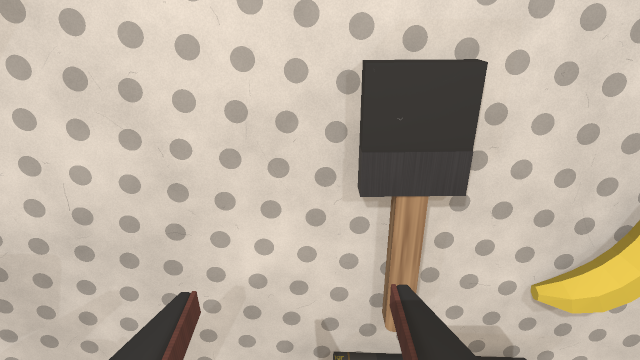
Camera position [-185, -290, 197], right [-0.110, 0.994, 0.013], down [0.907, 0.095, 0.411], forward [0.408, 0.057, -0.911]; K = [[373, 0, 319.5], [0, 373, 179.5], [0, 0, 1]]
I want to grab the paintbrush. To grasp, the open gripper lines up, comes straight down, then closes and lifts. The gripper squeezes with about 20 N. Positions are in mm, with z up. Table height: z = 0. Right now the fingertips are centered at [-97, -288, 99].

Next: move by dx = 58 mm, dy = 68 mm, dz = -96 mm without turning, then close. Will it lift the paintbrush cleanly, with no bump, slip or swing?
Yes
